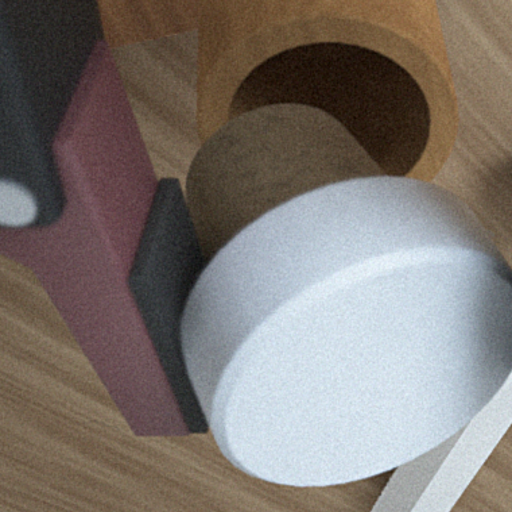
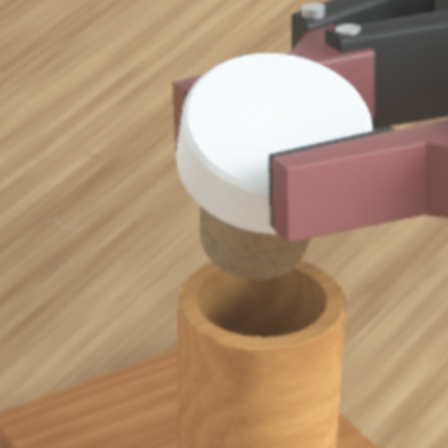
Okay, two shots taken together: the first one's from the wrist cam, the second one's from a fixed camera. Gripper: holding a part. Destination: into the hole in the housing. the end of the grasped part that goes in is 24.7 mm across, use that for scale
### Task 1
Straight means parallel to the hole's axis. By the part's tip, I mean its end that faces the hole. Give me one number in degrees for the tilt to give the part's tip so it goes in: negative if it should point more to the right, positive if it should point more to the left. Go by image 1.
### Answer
-17.6°
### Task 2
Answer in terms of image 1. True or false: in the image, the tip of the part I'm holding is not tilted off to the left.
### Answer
False
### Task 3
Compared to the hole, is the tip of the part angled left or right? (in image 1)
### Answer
Left.
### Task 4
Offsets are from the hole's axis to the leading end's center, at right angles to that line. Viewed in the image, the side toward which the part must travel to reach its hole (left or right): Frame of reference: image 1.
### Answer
Right
